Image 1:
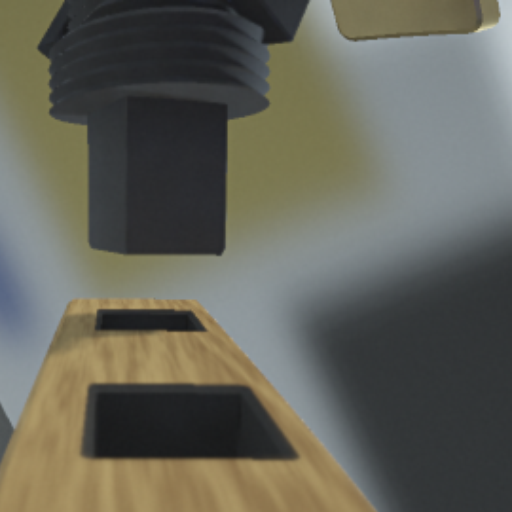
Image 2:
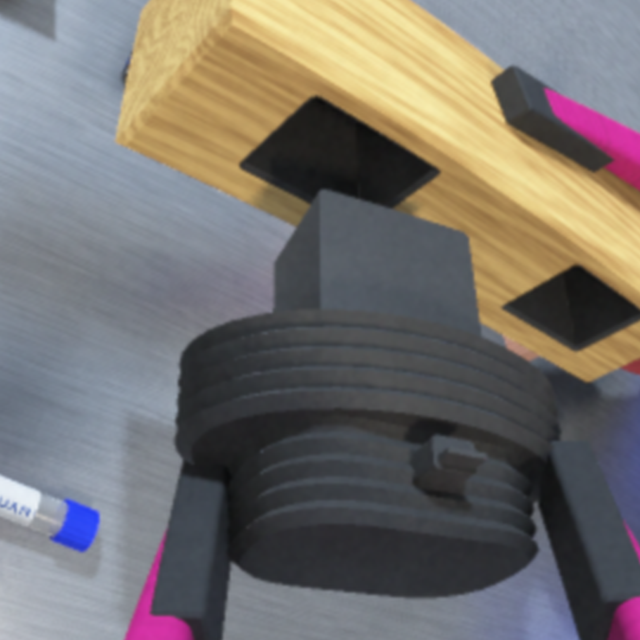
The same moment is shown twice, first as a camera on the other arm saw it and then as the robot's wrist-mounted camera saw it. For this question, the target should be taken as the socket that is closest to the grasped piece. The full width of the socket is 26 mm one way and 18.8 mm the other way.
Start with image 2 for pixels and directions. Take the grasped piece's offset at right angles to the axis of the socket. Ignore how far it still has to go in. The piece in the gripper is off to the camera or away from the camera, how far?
Away from the camera, 3.3 mm.

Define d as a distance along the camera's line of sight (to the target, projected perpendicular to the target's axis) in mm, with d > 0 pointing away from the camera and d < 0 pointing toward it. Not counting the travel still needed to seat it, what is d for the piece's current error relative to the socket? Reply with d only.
3.3

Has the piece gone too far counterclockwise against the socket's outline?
Yes

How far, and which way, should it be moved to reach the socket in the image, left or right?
4.1 mm left

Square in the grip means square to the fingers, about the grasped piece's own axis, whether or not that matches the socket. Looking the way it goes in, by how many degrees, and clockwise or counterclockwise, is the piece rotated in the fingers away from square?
It's rotated 25.7° clockwise away from square.

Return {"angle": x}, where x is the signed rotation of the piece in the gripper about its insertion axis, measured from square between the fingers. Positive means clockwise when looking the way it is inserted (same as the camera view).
{"angle": 25.7}

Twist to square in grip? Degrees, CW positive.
-25.7°
